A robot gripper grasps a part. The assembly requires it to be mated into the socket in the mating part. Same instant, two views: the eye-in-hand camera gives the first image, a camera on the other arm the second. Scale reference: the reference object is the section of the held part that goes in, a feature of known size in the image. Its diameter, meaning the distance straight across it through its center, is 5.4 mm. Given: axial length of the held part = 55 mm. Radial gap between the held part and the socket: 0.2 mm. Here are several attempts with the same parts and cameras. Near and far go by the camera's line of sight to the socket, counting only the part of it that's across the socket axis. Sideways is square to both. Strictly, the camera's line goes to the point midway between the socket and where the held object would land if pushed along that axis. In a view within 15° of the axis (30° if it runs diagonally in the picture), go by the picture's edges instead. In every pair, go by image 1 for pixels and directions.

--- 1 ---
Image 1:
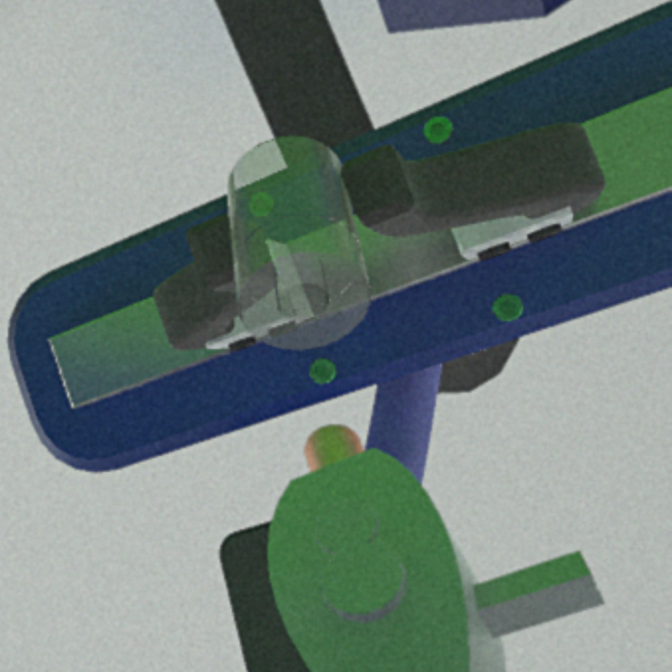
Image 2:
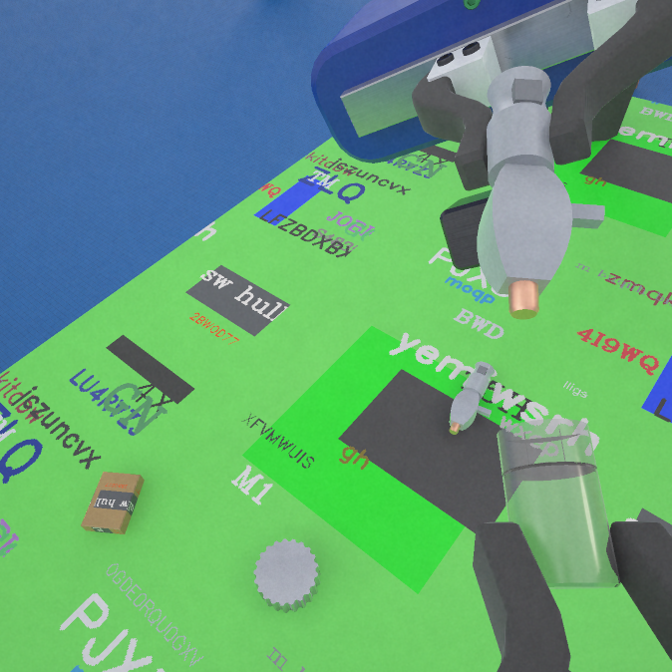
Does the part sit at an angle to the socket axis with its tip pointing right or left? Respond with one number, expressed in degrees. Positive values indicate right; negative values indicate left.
-7
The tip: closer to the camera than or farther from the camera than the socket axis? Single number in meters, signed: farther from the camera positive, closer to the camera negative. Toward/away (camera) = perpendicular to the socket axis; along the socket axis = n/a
-0.0016
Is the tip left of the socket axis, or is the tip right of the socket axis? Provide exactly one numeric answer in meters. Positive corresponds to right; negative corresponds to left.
0.0005
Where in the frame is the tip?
(329, 440)
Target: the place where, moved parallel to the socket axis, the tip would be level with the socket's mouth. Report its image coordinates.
(305, 291)

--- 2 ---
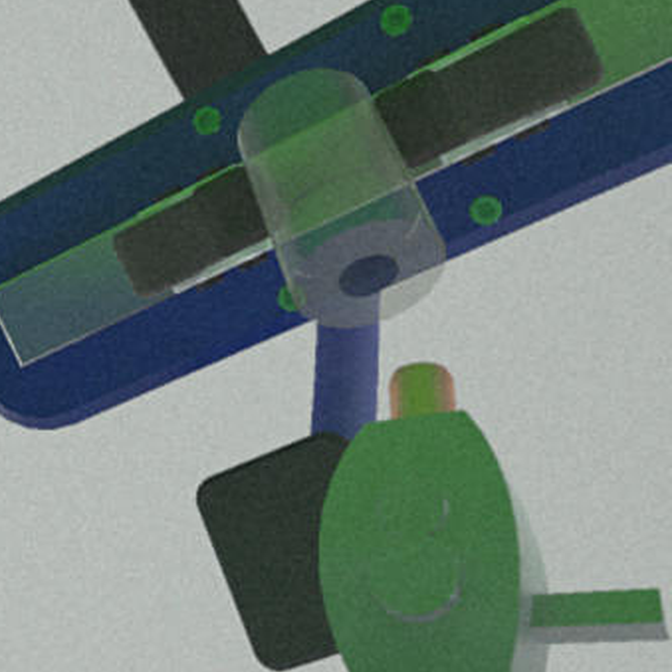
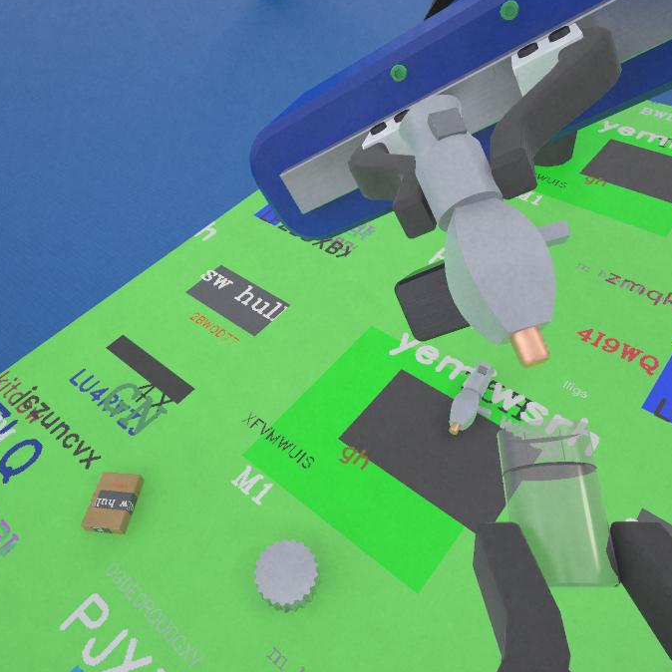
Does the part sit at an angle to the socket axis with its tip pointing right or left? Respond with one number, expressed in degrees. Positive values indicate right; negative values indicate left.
16
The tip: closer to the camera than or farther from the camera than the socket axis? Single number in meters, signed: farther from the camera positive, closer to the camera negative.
0.0010
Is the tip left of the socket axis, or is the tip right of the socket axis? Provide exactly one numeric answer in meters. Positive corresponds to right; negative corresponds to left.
0.0008
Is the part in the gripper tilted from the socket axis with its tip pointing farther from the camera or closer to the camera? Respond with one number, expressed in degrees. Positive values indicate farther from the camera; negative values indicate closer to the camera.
-6
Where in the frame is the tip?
(420, 374)
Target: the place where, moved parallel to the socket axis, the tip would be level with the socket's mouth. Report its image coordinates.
(379, 279)

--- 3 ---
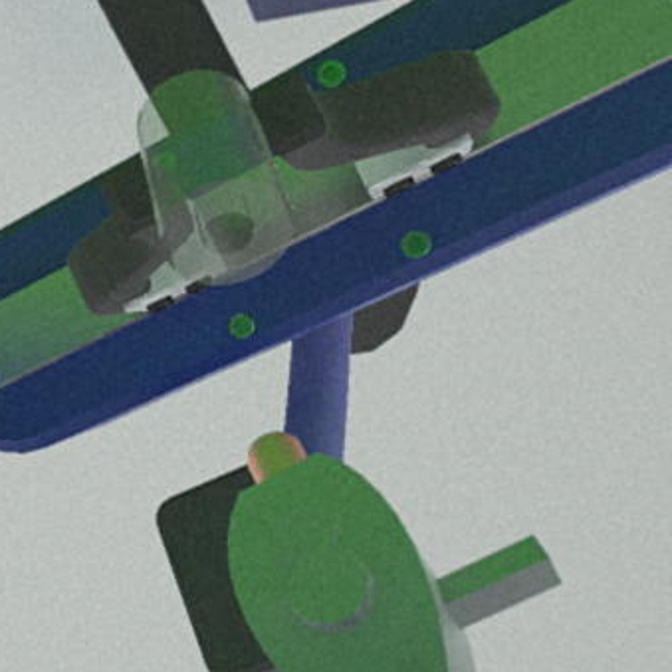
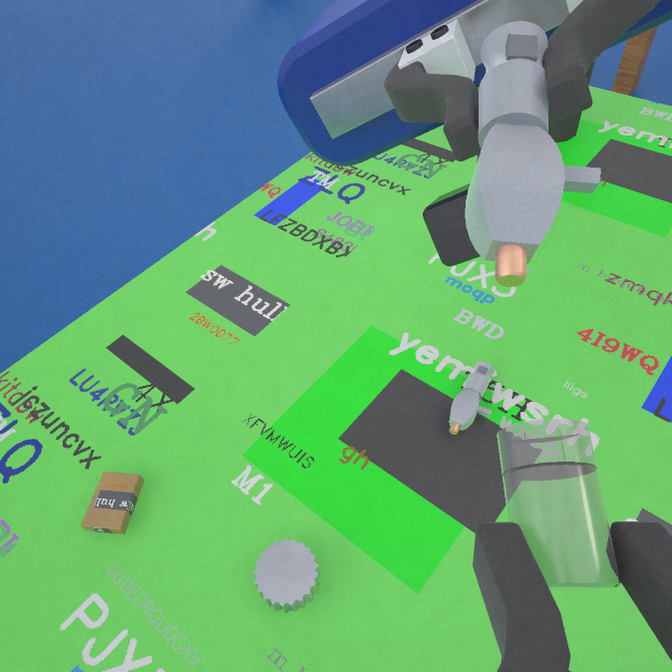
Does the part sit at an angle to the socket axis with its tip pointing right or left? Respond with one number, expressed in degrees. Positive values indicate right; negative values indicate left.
-8
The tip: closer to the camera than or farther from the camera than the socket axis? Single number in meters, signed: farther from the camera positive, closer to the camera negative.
0.0070
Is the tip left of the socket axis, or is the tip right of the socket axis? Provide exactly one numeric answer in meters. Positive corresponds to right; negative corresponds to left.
-0.0019
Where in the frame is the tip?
(270, 447)
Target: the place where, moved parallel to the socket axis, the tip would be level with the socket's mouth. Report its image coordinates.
(224, 285)

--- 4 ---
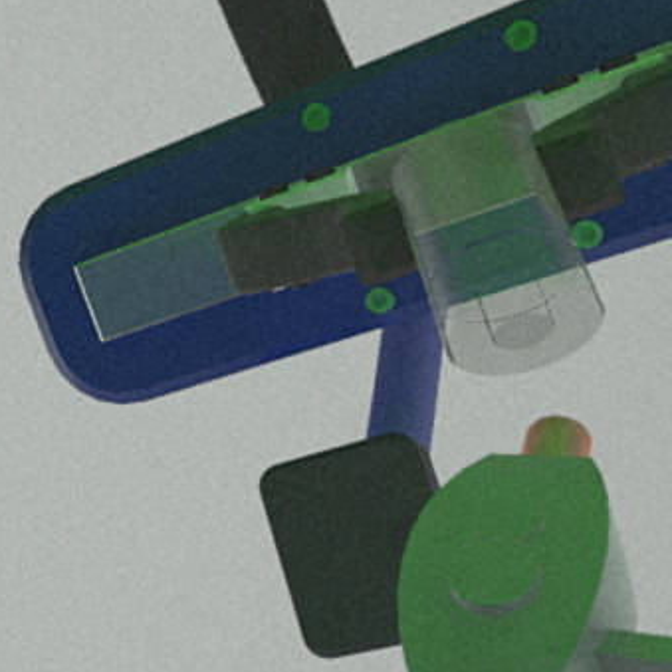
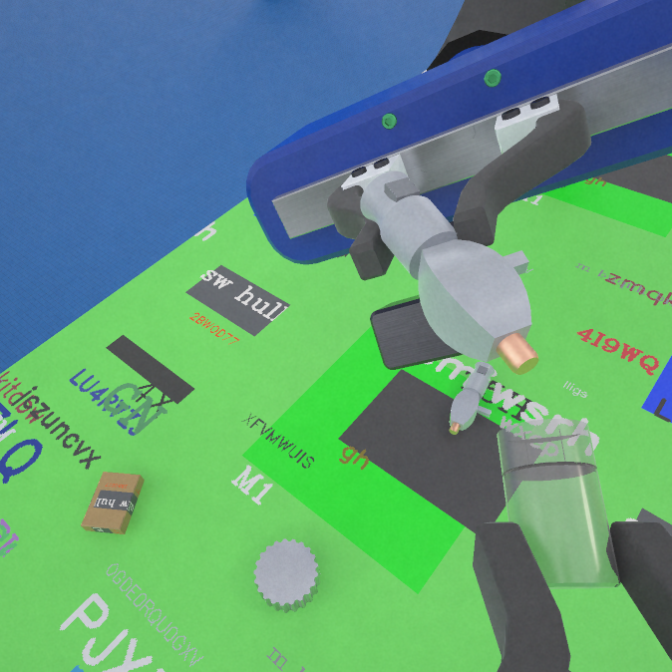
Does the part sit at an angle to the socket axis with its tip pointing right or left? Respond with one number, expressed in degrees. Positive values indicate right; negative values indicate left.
23
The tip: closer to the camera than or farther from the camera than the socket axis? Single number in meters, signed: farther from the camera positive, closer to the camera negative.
-0.0013
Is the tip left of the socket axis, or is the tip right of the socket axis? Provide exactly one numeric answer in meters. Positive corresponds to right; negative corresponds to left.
0.0000
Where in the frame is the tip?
(560, 431)
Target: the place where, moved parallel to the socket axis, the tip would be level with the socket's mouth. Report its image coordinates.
(520, 325)

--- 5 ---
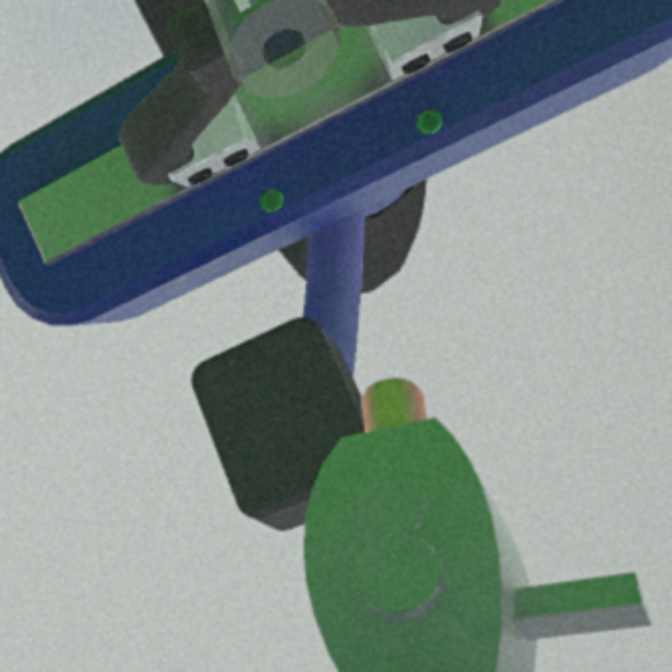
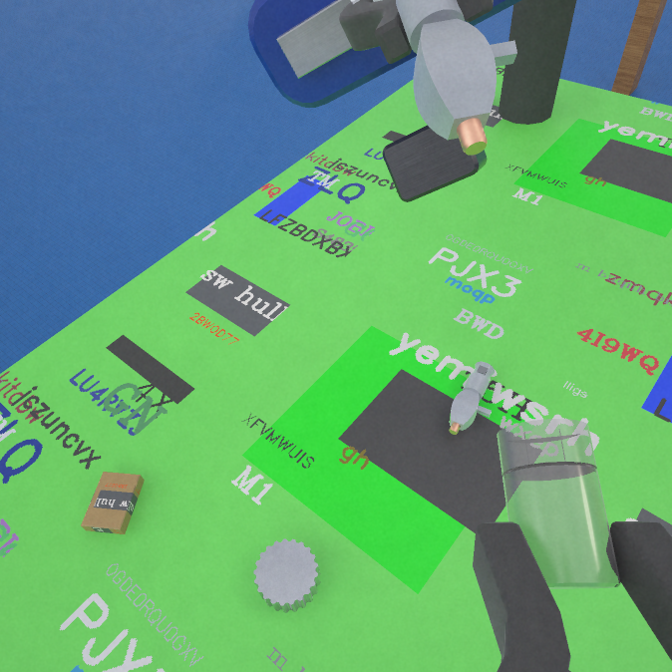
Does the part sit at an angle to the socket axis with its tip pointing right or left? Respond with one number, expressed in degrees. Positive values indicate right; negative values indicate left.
11
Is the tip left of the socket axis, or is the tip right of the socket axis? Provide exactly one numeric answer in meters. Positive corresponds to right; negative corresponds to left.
-0.0038
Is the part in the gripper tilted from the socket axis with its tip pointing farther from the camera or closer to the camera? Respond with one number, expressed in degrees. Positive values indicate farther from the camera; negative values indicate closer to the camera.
-9
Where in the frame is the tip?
(391, 391)
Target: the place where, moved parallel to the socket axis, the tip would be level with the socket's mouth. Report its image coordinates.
(256, 59)

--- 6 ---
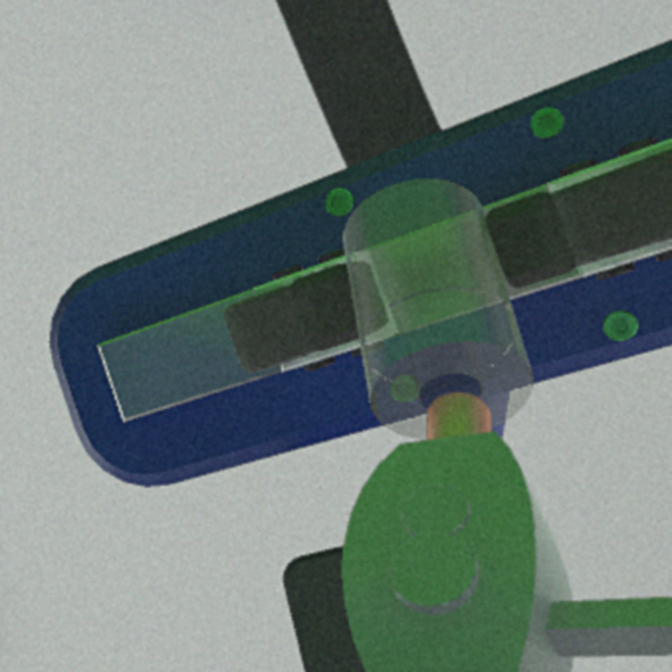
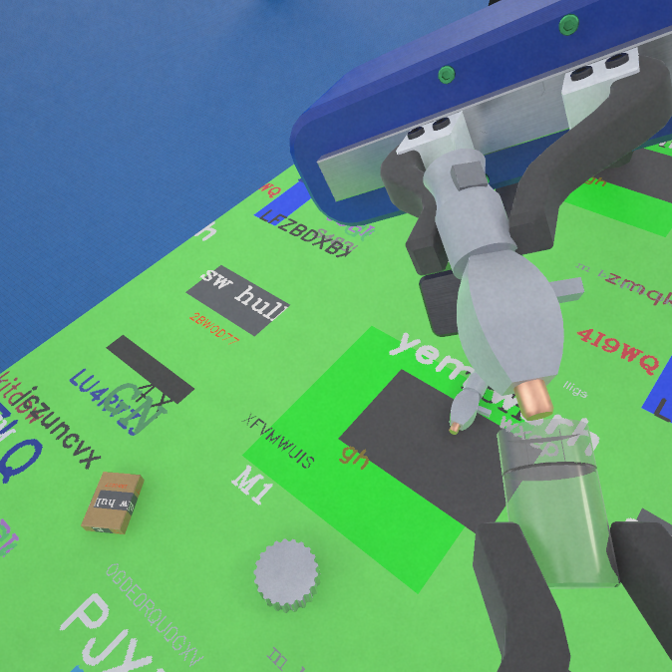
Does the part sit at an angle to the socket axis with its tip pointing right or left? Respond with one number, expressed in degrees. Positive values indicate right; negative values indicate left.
10
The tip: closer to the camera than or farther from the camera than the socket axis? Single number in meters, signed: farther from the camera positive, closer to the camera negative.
-0.0017
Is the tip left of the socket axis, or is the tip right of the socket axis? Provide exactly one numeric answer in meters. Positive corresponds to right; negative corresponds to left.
0.0004
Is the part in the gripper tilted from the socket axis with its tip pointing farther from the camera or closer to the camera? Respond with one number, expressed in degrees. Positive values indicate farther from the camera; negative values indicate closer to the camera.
-2
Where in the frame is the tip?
(458, 407)
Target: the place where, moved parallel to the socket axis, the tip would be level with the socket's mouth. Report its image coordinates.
(452, 381)
